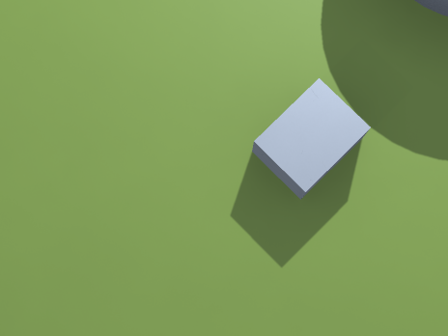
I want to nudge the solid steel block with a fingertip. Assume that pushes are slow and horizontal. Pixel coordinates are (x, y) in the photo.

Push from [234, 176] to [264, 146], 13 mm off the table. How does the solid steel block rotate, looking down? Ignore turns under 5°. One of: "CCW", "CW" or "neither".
CW
